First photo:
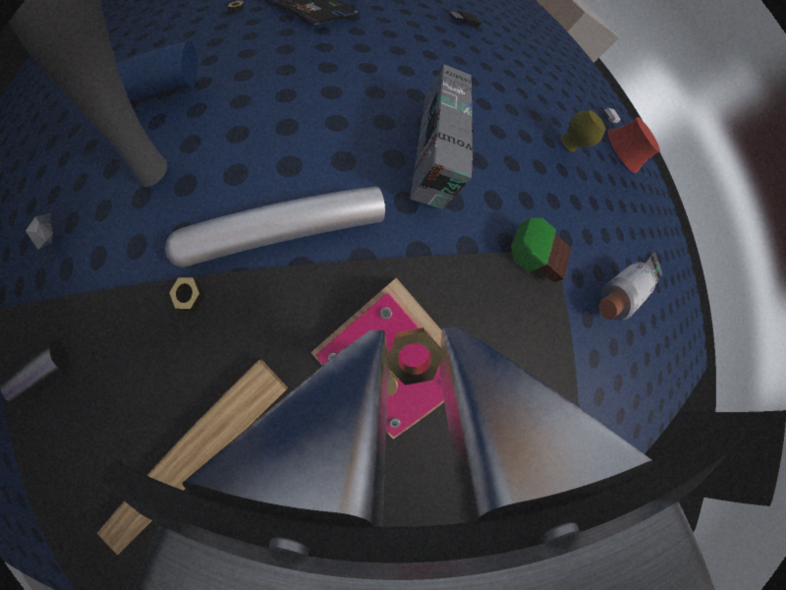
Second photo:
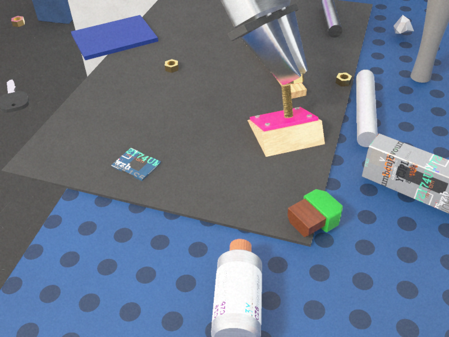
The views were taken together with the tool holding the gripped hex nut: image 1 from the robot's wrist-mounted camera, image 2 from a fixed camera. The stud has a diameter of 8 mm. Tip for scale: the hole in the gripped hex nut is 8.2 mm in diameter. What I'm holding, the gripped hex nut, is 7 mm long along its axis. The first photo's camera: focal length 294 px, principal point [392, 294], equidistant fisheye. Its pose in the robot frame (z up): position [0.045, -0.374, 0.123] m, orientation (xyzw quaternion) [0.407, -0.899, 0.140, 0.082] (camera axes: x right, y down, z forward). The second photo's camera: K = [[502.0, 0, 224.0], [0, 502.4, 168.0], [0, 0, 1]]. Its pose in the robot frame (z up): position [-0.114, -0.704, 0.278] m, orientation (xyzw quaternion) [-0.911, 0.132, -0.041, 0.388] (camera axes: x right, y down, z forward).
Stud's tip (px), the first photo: [384, 385]
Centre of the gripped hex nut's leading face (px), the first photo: [413, 352]
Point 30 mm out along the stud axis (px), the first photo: [374, 440]
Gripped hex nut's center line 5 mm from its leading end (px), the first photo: [414, 357]
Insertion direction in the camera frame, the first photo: [0.04, -0.08, 1.00]
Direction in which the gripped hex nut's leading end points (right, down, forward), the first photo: [0.04, -0.06, 1.00]
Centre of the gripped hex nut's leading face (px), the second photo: [295, 82]
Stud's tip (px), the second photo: [285, 84]
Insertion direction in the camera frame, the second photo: [0.13, 0.92, 0.37]
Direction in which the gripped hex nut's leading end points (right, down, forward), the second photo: [0.12, 0.92, 0.38]
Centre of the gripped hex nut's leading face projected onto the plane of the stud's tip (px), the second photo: [295, 86]
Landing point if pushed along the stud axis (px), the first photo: [413, 348]
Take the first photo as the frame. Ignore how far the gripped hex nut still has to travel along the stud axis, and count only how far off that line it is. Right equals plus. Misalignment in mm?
7.8 mm
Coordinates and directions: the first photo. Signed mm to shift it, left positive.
7.8 mm
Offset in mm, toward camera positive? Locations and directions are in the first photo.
11.9 mm
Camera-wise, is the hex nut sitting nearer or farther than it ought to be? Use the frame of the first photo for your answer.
nearer
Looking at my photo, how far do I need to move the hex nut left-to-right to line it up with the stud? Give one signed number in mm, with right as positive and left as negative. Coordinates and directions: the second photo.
-7.7 mm
